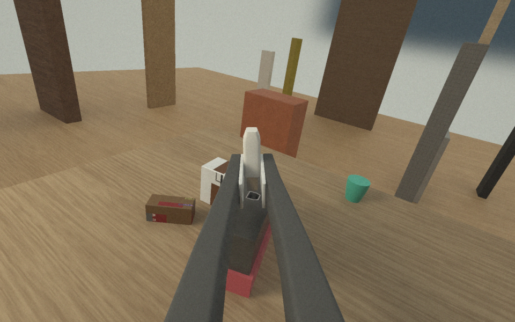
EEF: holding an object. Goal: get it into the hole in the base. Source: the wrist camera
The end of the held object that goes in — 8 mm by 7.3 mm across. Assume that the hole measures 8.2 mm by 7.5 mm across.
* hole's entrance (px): (253,195)
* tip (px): (252,188)
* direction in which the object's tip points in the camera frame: [0.00, 0.90, 0.44]

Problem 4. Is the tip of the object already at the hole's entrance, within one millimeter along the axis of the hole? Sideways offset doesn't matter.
no
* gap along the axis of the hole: 7.9 mm
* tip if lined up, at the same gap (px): (255,186)

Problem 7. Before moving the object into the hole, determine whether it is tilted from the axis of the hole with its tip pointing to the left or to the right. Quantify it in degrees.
8 degrees right

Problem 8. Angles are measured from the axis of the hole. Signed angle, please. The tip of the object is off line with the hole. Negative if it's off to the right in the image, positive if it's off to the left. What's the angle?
-8°

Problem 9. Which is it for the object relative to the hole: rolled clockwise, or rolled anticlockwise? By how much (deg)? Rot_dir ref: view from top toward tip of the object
Hard to tell from this view: probably between 7 degrees anticlockwise and 44 degrees anticlockwise. A closer look or another angle would help.

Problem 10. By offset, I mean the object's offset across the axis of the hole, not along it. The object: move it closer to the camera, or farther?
Farther

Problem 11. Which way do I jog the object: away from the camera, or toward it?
away
